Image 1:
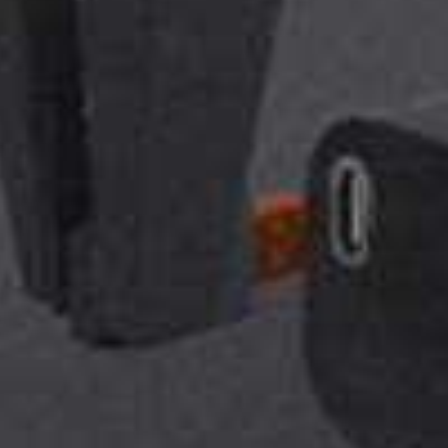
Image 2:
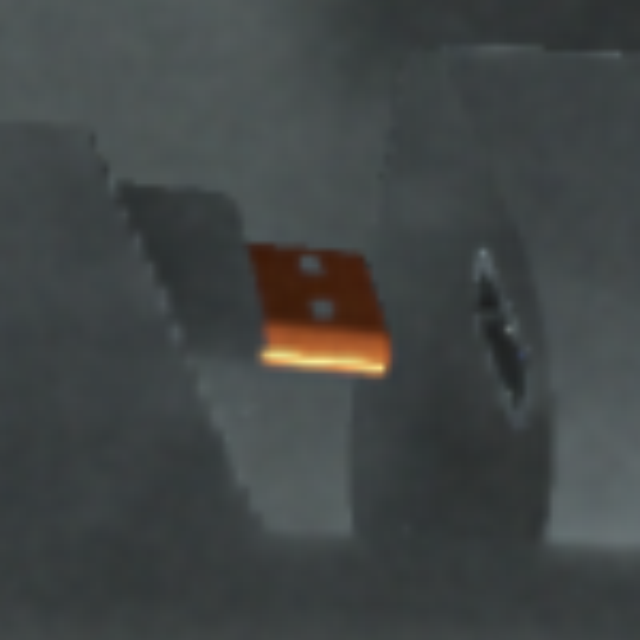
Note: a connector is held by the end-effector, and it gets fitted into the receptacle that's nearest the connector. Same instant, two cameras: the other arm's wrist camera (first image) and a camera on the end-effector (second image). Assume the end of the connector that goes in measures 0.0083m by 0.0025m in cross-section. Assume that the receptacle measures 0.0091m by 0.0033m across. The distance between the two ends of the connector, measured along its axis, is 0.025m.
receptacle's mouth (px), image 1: (350,211)
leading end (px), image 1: (295,231)
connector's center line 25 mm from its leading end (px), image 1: (81,291)
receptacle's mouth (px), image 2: (500,338)
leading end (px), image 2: (374,312)
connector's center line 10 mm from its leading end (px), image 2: (188,294)
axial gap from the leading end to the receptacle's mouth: 6.7 mm
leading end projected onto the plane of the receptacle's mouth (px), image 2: (498,317)
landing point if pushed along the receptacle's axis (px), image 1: (345,217)
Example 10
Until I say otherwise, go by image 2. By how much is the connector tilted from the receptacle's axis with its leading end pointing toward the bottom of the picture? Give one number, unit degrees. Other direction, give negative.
3
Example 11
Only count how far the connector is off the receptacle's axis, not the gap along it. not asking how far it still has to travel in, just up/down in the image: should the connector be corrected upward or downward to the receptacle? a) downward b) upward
a
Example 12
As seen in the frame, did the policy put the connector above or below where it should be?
Above
